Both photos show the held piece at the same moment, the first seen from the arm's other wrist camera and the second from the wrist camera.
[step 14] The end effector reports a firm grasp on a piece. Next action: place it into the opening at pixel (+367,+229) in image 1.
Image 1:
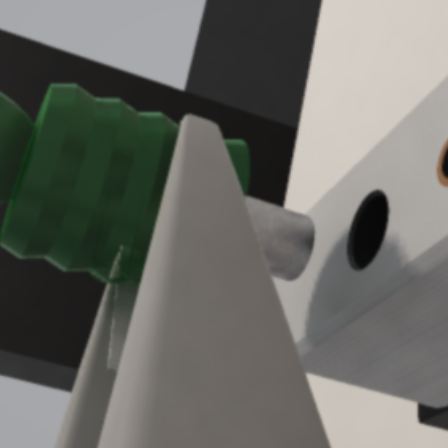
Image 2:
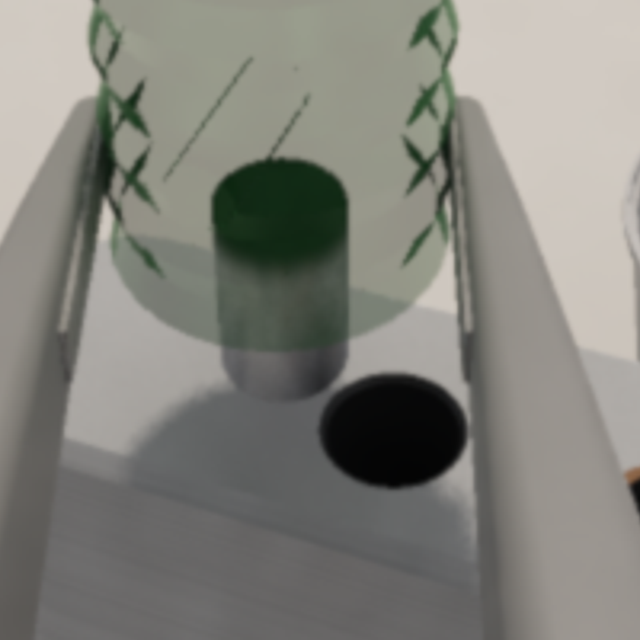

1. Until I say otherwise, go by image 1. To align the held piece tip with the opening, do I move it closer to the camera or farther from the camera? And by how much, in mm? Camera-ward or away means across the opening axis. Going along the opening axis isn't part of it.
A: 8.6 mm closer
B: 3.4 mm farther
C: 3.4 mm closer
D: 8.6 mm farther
A

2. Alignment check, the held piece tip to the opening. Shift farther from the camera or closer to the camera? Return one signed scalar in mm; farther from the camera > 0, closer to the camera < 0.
-8.6
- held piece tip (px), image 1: (300, 249)
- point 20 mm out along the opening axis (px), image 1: (264, 197)
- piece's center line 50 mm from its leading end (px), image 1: (38, 167)
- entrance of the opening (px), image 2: (393, 428)
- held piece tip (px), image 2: (284, 355)
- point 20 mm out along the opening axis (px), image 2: (394, 284)
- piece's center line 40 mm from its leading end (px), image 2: (273, 28)
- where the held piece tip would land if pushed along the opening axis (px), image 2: (287, 409)
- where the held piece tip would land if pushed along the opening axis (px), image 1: (337, 260)

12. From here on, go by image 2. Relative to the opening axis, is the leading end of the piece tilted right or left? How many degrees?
left, 0.6°
